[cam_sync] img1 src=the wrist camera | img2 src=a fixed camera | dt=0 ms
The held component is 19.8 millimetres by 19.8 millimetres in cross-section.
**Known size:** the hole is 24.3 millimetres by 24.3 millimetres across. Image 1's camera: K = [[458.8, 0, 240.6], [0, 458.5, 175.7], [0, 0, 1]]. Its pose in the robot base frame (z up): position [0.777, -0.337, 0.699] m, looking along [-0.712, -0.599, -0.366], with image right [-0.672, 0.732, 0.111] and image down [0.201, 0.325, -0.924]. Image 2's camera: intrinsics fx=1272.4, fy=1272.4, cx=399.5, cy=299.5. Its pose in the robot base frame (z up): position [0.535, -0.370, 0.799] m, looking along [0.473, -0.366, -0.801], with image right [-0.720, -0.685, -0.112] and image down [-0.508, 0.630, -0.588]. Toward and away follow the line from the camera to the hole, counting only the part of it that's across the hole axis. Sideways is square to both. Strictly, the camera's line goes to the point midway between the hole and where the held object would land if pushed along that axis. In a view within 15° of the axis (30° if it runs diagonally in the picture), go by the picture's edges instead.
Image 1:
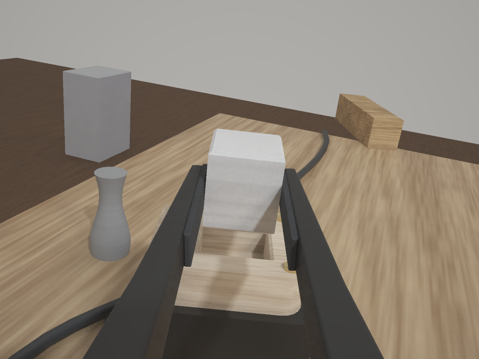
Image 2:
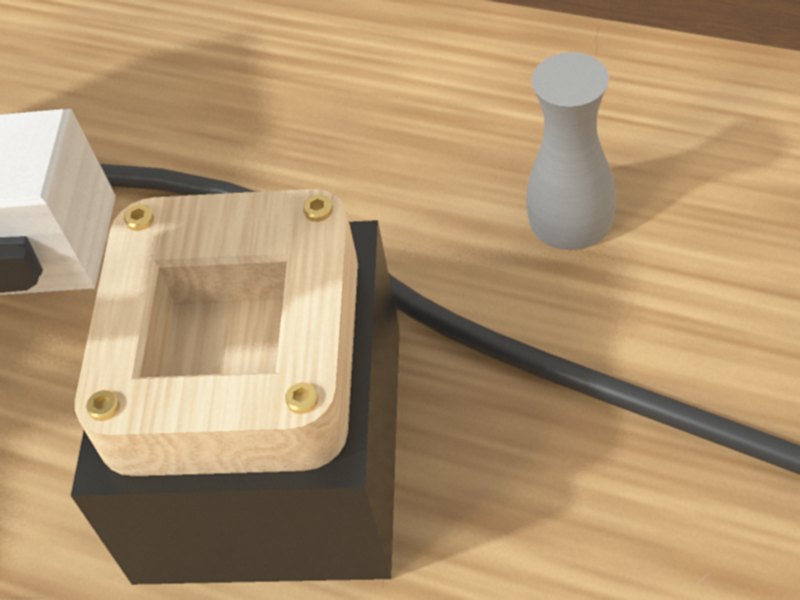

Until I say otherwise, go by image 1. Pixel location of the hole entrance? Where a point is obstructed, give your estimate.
(235, 236)
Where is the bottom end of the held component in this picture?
(239, 215)
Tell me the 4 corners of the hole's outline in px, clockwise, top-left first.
(204, 218), (267, 224), (270, 258), (198, 251)
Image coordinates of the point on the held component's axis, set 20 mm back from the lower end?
(246, 152)
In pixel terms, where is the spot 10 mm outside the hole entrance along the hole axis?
(238, 211)
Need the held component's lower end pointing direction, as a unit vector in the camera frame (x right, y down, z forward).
[-0.11, 0.91, 0.41]
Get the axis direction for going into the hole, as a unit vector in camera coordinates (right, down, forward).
[-0.11, 0.92, 0.37]
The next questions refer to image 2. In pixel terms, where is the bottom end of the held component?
(51, 248)
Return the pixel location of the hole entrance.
(213, 314)
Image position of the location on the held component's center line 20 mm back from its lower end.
(3, 168)
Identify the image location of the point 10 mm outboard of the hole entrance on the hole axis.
(200, 281)
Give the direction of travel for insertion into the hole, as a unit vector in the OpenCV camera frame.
[0.11, 0.59, 0.80]
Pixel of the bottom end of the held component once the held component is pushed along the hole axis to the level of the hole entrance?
(88, 317)
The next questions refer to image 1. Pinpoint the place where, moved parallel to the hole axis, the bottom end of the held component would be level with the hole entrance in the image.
(231, 273)
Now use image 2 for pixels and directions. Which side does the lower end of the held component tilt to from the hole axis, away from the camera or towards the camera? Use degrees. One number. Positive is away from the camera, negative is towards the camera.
-1
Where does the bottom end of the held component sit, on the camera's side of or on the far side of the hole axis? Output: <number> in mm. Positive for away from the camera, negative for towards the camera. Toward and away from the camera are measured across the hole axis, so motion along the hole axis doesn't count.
11.4
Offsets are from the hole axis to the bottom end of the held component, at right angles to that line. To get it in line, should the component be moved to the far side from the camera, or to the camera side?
To the camera side, 11.4 mm.
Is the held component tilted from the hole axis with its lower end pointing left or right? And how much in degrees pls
Right, 2 degrees
